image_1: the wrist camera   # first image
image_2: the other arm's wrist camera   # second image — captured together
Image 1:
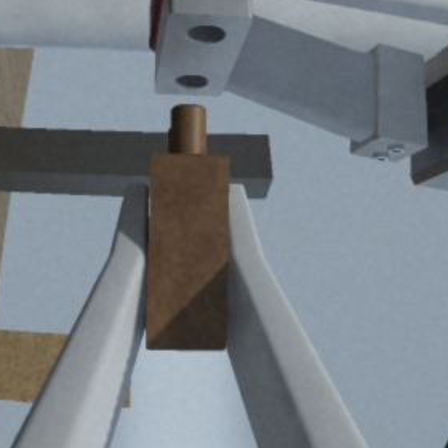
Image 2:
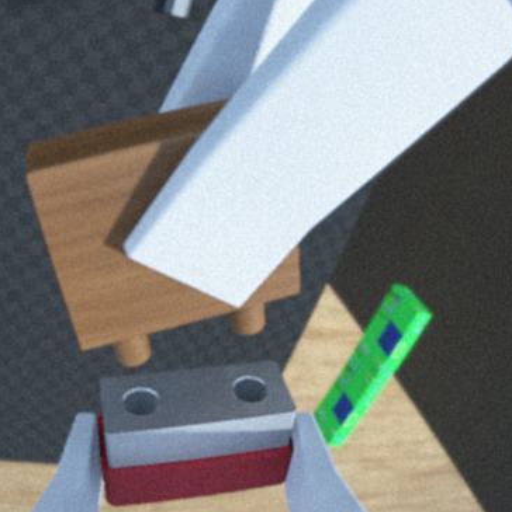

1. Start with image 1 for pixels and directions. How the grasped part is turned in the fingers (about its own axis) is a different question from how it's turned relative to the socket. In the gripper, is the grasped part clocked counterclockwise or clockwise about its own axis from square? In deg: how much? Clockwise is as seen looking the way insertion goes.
clockwise, 1°

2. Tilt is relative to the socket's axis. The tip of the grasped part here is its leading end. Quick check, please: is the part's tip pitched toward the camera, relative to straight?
Yes

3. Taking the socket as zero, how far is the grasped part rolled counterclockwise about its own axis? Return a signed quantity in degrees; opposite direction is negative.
4

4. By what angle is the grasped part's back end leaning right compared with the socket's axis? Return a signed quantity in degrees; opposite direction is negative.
-1
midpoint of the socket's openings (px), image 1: (198, 60)
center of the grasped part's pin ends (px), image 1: (185, 118)
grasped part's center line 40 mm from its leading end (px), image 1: (180, 320)
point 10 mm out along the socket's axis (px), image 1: (198, 105)
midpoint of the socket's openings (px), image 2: (196, 395)
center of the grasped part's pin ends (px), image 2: (191, 340)
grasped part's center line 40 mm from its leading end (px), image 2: (156, 144)
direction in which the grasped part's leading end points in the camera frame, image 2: [0.15, 0.80, 0.59]
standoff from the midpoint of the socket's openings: 12.5 mm
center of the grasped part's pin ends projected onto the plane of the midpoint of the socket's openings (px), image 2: (189, 387)
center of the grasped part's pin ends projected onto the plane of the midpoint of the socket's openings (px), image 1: (185, 61)
